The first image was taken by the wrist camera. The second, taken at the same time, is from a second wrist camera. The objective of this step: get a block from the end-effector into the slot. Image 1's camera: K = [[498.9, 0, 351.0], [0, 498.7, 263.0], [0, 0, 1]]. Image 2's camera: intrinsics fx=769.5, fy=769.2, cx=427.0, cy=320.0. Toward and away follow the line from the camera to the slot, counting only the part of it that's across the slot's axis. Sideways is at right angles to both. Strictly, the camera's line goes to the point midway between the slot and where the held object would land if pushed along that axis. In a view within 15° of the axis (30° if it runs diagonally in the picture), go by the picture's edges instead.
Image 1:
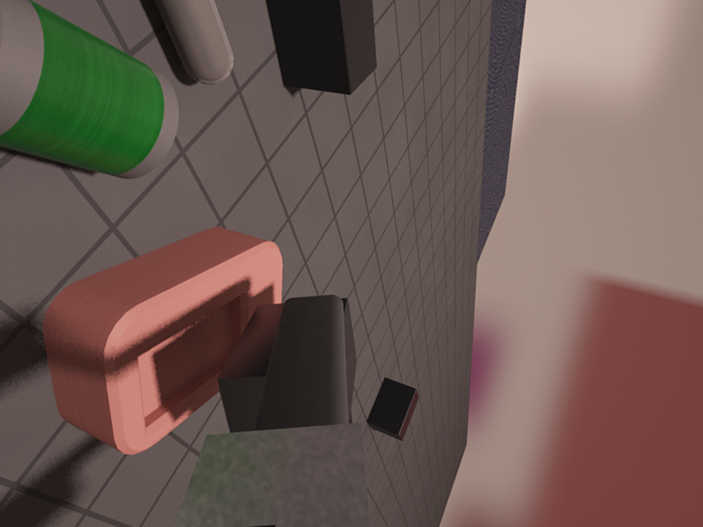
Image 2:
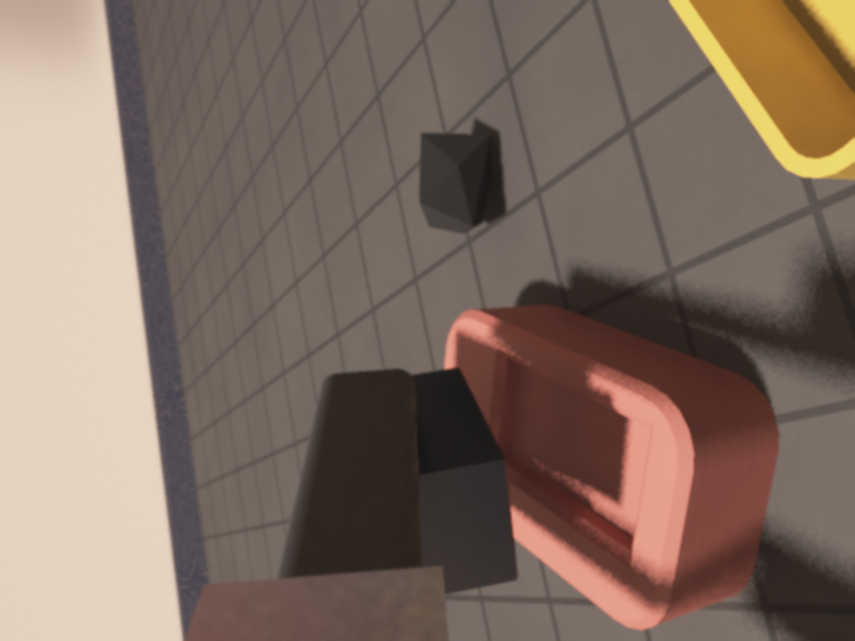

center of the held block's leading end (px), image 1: (247, 371)
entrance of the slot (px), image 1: (201, 358)
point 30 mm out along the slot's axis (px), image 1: (278, 390)
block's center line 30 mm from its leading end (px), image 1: (341, 365)
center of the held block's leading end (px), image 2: (486, 461)
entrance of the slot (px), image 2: (556, 446)
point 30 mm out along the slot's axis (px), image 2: (437, 469)
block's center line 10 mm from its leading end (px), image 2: (438, 470)
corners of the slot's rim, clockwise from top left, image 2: (500, 358), (644, 430), (624, 553), (489, 459)
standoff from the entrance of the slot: 17.4 mm
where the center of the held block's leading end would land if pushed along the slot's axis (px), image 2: (552, 449)
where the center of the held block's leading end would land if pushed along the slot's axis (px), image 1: (204, 353)
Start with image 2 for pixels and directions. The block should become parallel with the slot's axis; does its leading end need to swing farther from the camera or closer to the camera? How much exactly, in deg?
farther, 26°
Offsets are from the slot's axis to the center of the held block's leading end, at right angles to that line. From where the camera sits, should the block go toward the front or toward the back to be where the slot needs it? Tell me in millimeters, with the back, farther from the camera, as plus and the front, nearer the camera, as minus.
-1.6 mm
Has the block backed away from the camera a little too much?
Yes
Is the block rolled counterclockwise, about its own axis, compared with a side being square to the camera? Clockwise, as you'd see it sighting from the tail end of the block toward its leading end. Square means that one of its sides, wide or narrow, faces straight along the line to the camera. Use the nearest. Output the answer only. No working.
no
